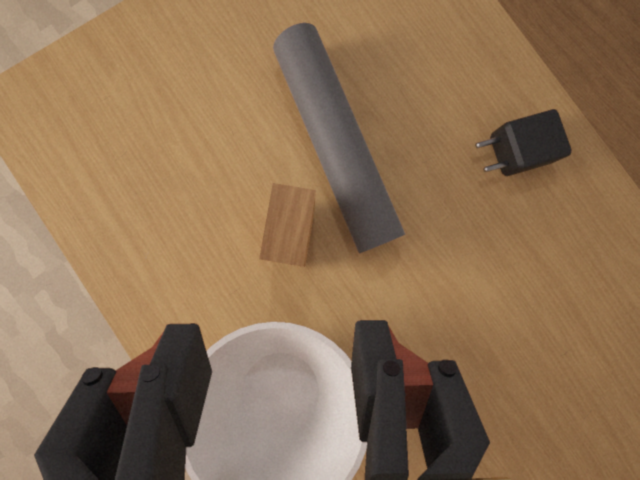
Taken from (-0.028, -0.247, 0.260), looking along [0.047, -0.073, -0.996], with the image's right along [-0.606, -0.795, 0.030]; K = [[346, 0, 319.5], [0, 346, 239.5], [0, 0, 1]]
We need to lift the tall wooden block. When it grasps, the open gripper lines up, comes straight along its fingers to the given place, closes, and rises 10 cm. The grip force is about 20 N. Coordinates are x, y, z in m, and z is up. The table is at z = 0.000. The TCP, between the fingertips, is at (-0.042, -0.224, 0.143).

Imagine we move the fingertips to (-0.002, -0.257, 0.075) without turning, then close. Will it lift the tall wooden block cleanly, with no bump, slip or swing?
Yes

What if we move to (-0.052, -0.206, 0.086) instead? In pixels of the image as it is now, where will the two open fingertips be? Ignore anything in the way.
(223, 361) and (321, 359)

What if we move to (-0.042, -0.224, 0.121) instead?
(223, 336) and (345, 333)

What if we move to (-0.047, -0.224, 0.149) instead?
(209, 365) and (363, 361)

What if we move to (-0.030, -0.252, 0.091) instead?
(270, 267) and (369, 266)
